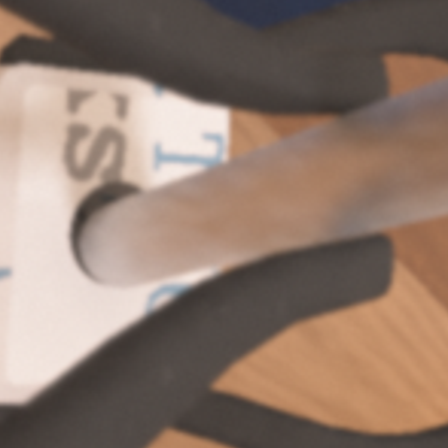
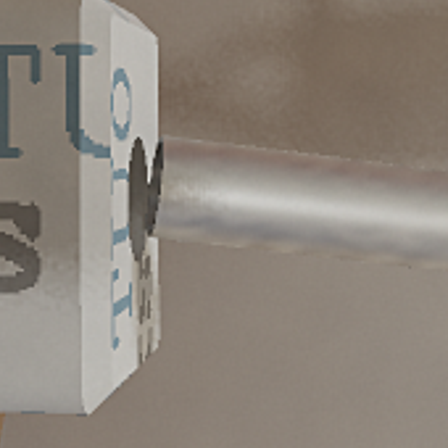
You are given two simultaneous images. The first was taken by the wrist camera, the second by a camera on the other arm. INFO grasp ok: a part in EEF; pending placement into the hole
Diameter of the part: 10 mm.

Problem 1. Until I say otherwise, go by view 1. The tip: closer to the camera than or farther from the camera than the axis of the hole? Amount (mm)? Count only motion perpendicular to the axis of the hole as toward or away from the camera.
0.1 mm closer
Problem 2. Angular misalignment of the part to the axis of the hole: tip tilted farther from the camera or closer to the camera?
Farther
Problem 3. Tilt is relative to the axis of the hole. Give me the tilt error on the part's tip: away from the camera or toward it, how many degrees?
Away from the camera, 16°
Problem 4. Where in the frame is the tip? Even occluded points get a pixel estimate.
[124, 245]
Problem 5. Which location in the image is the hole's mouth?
[117, 233]
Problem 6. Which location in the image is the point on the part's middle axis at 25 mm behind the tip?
[204, 220]
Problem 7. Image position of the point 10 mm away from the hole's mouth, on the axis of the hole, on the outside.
[169, 235]
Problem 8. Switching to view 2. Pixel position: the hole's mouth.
[138, 199]
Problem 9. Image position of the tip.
[154, 186]
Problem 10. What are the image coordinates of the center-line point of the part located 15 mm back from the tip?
[305, 204]
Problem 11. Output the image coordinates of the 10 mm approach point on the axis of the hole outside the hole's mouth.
[241, 199]
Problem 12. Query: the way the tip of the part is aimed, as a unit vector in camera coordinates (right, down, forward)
[-0.98, -0.12, -0.13]
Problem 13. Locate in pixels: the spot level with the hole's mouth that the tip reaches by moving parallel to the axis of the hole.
[138, 186]
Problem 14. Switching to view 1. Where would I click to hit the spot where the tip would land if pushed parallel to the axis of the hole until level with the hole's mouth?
[115, 244]
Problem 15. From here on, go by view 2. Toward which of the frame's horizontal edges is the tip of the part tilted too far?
Toward the top edge
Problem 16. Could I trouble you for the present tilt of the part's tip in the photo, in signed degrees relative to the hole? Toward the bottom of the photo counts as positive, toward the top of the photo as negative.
-7°
